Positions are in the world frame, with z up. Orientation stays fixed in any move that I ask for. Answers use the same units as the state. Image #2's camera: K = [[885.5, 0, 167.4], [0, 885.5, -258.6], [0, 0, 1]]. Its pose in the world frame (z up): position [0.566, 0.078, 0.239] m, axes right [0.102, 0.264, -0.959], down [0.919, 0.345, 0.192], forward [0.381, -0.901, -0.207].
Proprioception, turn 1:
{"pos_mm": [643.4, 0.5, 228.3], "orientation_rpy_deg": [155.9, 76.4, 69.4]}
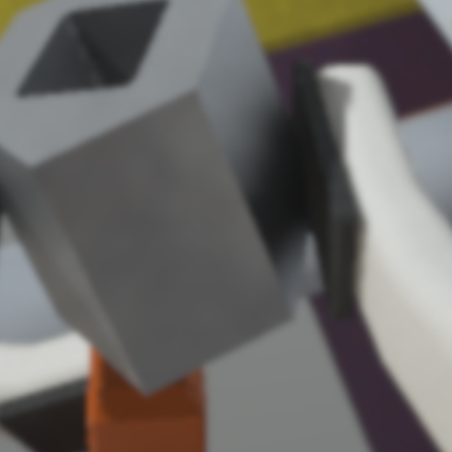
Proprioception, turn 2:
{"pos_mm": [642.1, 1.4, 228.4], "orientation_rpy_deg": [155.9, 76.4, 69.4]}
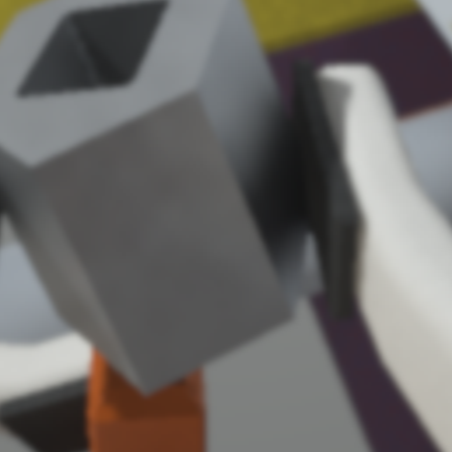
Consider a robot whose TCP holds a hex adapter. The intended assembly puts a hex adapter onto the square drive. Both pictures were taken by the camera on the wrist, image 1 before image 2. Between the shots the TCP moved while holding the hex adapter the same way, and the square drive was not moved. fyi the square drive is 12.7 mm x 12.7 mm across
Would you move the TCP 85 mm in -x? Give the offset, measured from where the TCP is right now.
[-85.0, 0.0, 0.0]
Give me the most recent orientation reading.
[155.9, 76.4, 69.4]
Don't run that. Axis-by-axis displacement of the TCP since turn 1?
[-1.3, 0.9, 0.1]
